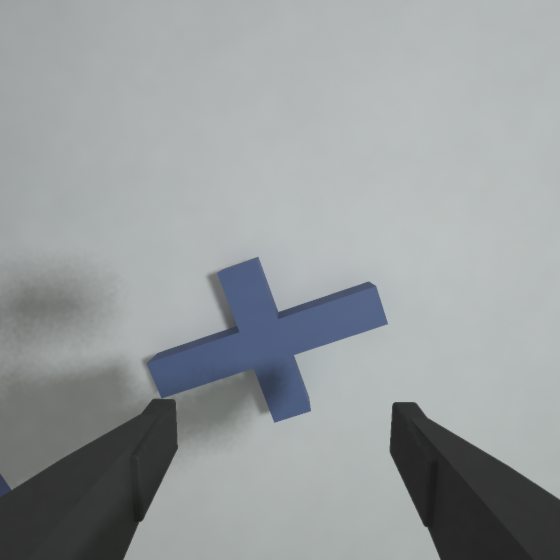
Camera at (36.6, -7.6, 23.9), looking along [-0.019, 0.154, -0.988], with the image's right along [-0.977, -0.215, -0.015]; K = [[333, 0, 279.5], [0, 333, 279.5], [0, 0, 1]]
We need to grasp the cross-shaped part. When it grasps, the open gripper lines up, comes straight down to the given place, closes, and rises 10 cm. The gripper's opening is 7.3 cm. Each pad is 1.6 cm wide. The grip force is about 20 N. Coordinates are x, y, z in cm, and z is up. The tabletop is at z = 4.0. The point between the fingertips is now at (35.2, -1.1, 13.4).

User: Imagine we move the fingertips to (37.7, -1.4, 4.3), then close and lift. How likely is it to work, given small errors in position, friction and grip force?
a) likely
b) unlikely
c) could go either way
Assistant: b

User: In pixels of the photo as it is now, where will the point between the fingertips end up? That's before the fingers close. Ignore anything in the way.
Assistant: (246, 324)

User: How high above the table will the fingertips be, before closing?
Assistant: 0.3 cm
